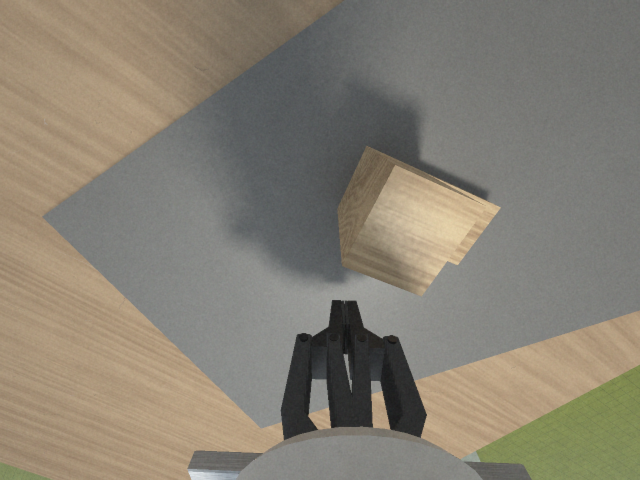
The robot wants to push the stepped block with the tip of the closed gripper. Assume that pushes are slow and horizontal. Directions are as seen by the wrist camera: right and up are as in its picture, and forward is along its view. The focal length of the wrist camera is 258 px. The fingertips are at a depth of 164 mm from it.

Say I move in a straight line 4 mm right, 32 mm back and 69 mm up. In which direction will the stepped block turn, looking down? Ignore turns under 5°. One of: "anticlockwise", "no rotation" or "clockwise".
clockwise
